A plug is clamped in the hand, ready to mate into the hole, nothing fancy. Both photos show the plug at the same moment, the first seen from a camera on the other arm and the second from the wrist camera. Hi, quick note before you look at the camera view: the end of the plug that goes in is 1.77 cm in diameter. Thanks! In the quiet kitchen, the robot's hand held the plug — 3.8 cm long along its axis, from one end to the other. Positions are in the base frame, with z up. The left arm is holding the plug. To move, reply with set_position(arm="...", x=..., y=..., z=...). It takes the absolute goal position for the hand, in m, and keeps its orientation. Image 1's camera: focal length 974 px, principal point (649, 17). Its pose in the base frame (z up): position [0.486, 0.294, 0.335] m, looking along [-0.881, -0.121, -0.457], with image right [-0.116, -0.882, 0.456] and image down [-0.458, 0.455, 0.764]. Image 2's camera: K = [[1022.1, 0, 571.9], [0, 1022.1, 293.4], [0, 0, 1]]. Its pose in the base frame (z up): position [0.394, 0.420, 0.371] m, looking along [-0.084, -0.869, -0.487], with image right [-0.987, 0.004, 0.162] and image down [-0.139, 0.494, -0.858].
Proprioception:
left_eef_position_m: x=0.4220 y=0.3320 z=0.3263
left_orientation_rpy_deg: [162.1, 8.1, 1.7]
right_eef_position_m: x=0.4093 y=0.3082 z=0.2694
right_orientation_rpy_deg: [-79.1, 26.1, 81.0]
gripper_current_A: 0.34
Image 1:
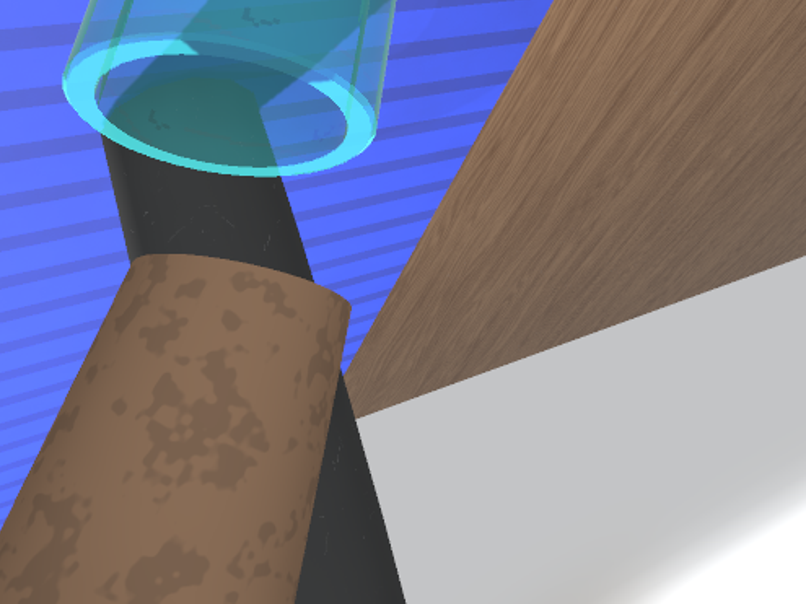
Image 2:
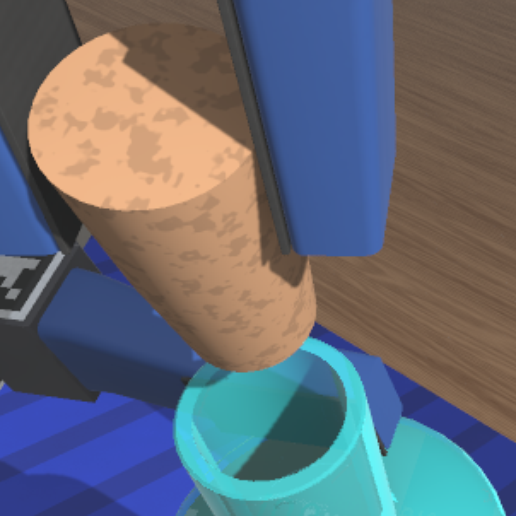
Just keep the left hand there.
set_position(arm="left", x=0.4220, y=0.3320, z=0.3263)
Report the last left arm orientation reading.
[162.1, 8.1, 1.7]
